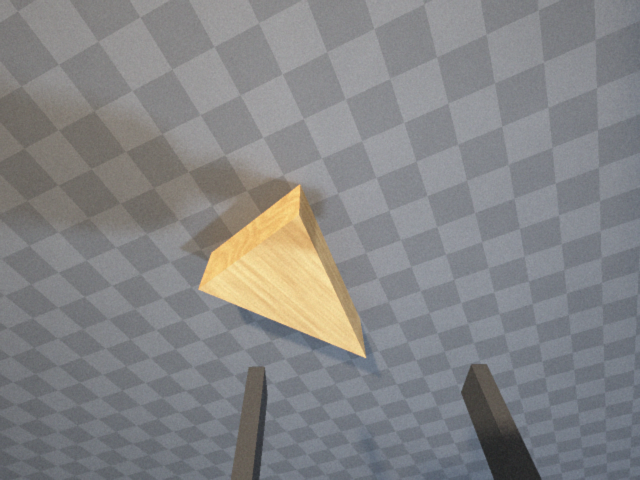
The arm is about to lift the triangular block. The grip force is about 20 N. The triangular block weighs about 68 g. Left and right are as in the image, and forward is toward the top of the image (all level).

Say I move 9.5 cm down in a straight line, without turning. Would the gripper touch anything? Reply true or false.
true
